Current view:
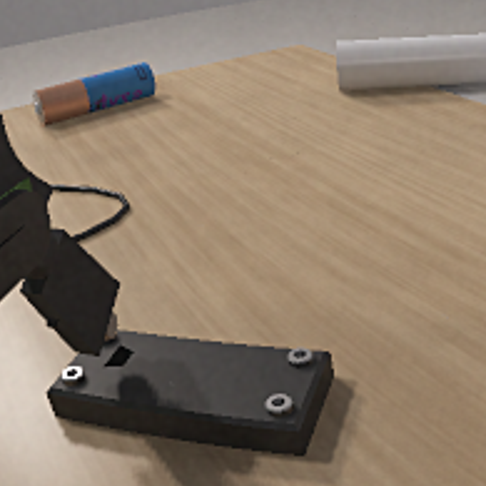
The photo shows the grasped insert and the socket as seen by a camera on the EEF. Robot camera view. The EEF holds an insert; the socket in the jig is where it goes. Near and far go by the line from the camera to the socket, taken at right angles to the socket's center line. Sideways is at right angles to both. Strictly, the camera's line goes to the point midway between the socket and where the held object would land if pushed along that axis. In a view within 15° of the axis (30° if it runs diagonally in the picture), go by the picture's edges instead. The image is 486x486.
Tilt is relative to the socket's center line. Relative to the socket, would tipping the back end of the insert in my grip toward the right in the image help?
Yes
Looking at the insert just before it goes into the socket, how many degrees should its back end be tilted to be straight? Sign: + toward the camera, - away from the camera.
-26°
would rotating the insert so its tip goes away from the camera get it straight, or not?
no
